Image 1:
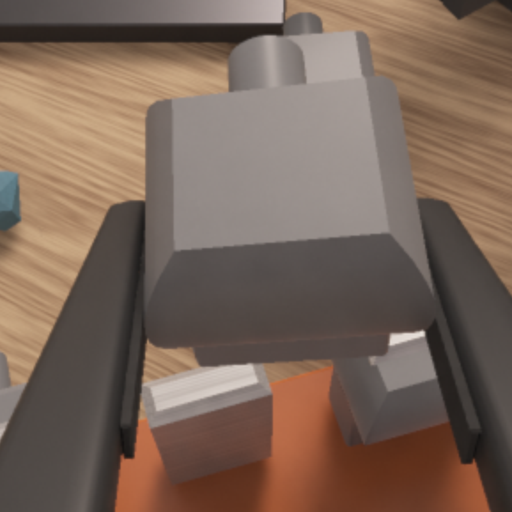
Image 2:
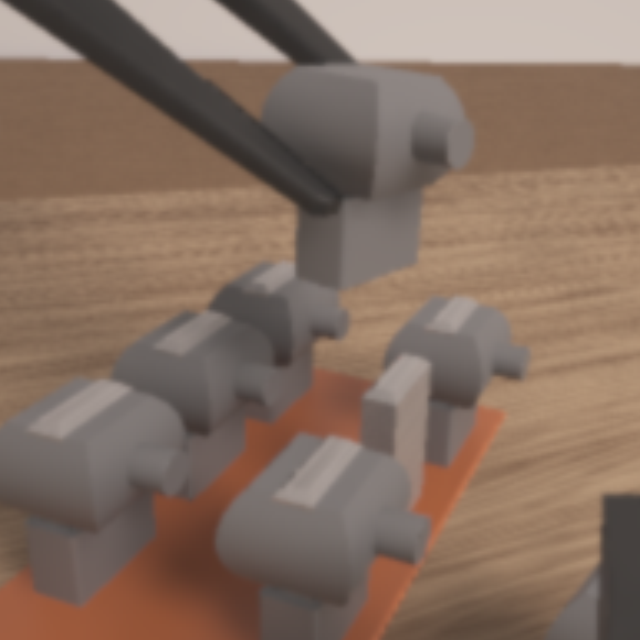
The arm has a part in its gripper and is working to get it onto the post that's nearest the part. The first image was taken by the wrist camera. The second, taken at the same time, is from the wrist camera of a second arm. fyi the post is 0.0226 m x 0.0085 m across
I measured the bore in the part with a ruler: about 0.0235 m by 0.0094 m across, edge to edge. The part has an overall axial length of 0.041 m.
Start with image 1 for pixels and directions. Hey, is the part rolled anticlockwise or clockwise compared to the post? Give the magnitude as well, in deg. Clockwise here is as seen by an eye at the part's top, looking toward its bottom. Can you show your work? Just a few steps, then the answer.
Across its bottom, its midline runs from (196,327) to (382,314)
Matched to the post, that would run from (199,348) to (377,293)
So it's rolled about 14° clockwise
Answer: Clockwise, 14 deg
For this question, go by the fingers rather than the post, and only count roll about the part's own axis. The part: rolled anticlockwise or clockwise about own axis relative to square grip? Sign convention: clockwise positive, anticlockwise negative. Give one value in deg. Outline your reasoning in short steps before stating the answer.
Across its bottom, its midline runs from (196,327) to (382,314)
Square in the fingers, that would run from (196,324) to (383,317)
So it's rolled about 2° anticlockwise
Answer: -2
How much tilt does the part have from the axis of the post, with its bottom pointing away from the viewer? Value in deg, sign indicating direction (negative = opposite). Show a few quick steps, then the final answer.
If it were straight, the part would be seen about 25° from end-on
It's seen about 24° from end-on
Its top leans 25 - 24 = 1° toward the viewer, so its bottom points away from the viewer
Answer: +1
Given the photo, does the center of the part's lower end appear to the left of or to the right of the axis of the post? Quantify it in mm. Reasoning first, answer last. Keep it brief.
Bottom at (288,321), post at (204,385)
Gap along the axis ≈ 29.8 mm
Pushed straight on, it lands at (285,392)
Its miss has a component of 80.2 px to the right
Scale that way ≈ 5.71 px/mm
Offset = 80.2 / 5.71 = 14.0 mm
Answer: Right, 14.0 mm
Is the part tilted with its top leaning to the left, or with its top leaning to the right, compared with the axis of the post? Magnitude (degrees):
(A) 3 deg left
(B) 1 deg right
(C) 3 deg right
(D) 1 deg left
A
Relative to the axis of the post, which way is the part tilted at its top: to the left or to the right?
Left
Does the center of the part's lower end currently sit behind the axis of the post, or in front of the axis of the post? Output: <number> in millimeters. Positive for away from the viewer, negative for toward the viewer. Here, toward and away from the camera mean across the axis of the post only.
-2.2
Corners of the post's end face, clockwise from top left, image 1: (150,387), (250,359), (258,382), (156,411)
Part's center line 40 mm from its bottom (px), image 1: (273,167)
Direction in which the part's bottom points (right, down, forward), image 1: [0.17, 0.48, 0.86]
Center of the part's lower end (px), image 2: (358,269)
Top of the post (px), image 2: (398,372)
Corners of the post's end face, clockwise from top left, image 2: (403,354), (421,357), (392,391), (373,387)
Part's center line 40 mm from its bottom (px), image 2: (369,77)
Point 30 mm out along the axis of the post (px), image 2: (405,254)
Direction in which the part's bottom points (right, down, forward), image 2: [-0.10, 0.93, 0.34]
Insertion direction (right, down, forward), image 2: [-0.09, 0.91, 0.40]
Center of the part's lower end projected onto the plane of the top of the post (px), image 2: (354,392)
